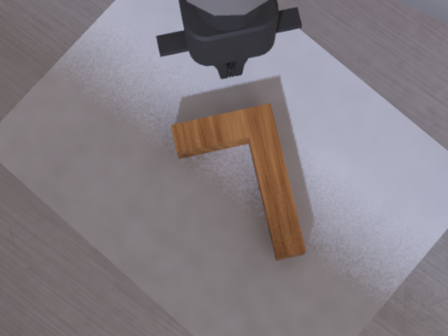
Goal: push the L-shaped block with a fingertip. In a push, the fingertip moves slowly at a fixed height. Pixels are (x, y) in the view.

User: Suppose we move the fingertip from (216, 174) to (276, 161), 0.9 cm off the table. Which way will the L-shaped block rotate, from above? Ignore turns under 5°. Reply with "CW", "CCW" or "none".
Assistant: none
